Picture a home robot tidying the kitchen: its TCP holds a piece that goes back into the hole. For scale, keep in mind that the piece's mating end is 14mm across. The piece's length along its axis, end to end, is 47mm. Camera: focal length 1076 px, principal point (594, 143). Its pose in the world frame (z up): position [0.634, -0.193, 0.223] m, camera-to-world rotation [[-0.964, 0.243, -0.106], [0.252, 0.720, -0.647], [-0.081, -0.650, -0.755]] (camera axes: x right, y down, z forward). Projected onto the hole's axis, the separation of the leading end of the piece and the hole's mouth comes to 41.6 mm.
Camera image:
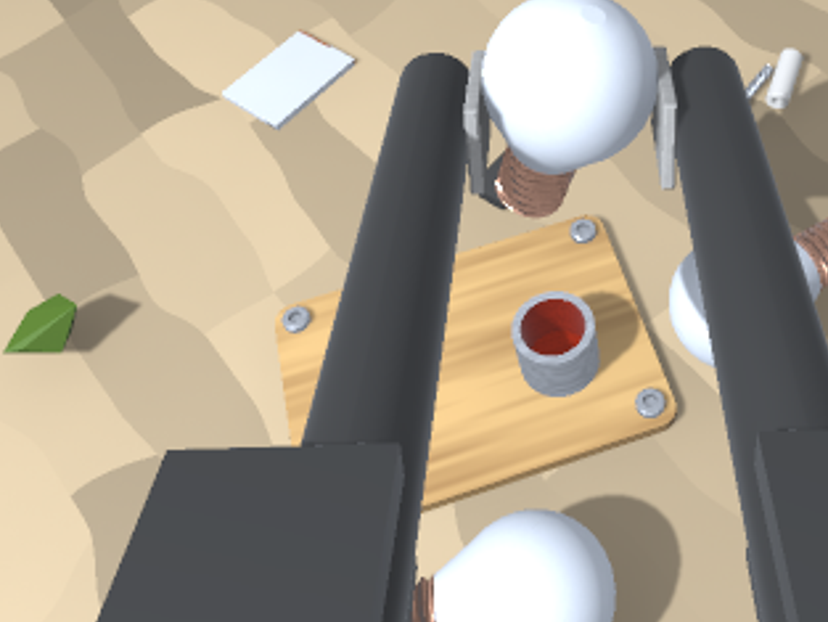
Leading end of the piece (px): (529, 191)
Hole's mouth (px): (552, 326)
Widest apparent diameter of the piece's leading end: 69 px
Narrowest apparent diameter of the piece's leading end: 52 px
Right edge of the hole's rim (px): (585, 319)
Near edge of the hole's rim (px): (558, 355)
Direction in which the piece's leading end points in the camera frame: [-0.26, 0.64, 0.72]
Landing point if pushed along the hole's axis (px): (553, 306)
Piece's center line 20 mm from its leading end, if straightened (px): (515, 122)
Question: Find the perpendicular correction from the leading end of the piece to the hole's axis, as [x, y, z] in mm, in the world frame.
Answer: [1.3, 5.2, 0.0]
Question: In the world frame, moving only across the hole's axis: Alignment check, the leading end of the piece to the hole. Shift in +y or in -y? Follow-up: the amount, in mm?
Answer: 5.2 mm +y
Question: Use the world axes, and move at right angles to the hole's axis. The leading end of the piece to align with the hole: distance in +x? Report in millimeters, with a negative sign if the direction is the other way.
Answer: 1.3
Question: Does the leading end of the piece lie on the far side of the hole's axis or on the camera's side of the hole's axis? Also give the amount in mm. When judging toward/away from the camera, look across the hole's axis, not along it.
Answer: 5.2 mm to the far side
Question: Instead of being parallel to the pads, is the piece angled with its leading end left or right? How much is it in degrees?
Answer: 15 degrees left
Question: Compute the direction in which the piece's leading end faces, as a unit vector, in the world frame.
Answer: [0.33, -0.07, -0.94]
